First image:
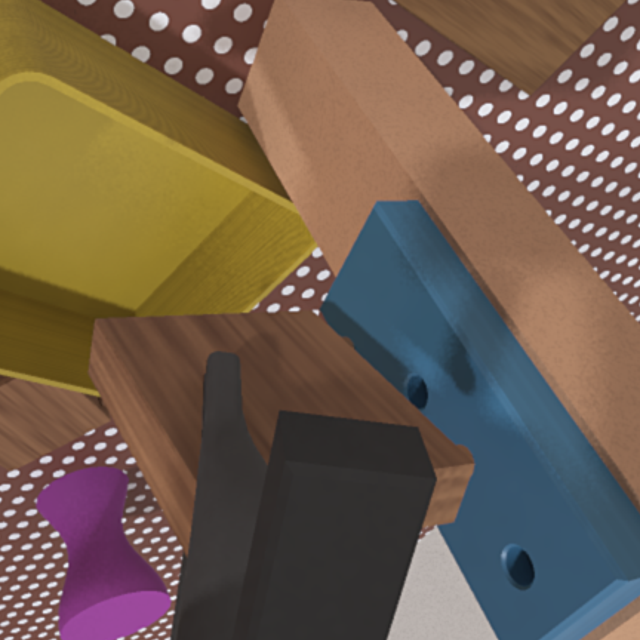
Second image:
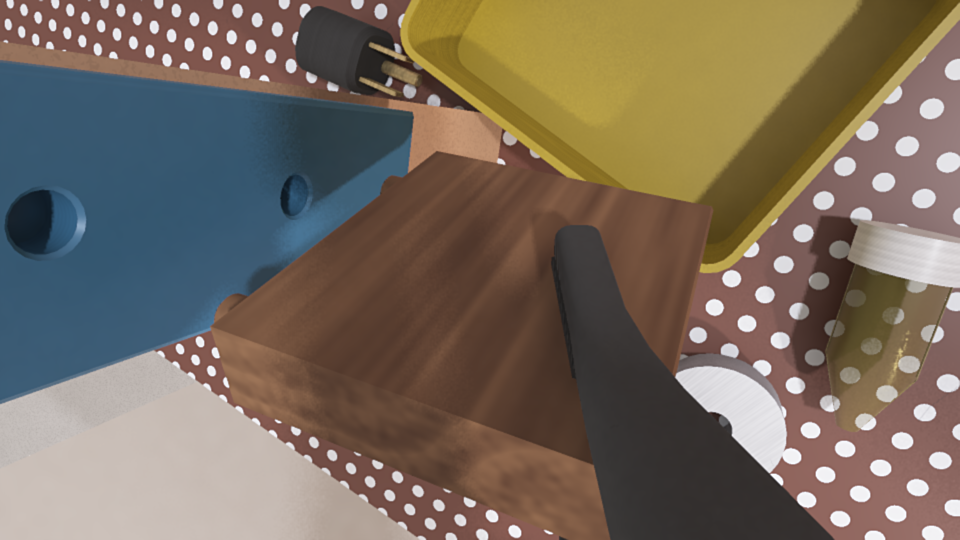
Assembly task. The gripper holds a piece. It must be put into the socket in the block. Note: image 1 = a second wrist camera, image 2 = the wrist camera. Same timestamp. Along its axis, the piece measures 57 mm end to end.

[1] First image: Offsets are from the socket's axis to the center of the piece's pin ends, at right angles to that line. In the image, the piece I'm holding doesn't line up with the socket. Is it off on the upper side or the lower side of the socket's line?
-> upper
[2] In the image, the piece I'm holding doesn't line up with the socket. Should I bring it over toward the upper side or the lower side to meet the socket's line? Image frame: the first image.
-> lower
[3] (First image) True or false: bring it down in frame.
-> True
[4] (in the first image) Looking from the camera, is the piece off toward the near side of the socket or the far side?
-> Far side
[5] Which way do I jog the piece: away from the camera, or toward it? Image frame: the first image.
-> toward
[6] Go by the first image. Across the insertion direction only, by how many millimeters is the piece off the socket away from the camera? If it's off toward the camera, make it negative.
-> +2.6 mm
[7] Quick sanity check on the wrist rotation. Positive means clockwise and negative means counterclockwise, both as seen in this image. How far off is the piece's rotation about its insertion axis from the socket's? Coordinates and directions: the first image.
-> -20°
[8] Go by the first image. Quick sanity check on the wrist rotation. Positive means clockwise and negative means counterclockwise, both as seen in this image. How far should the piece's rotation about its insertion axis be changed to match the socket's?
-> 20°
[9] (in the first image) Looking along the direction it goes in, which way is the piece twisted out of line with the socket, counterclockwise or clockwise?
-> It's twisted 20° counterclockwise out of line.
